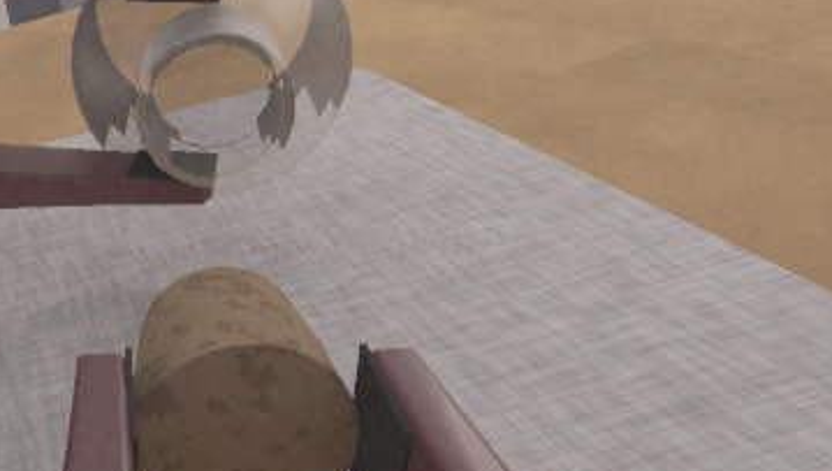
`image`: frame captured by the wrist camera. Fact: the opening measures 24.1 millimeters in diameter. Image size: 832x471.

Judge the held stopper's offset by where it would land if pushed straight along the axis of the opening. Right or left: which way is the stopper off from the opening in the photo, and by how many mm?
Left, 2.4 mm
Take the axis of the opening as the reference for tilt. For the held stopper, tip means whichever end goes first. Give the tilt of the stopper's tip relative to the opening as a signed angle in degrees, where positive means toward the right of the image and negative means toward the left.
-5°
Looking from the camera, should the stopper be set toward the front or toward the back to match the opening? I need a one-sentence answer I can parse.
It should be set toward the front.
